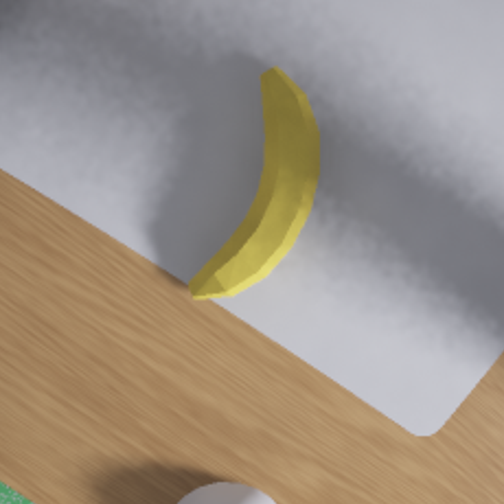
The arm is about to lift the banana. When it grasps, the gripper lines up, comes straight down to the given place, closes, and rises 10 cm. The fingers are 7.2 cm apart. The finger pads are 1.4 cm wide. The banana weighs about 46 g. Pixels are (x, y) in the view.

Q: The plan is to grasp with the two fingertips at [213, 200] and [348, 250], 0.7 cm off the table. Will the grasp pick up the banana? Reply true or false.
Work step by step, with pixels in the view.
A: Way in: clear.
The fingers overlap it by 1.7 cm from their tips.
Width at the pads: 2.7 cm
Once gripped, the pads press on it about 5° from head-on.
Weight: about 46 g
Center of mass: [270, 197], 1.5 cm horizontally from the middle of where it's gripped
The pads can hold that.
Answer: true
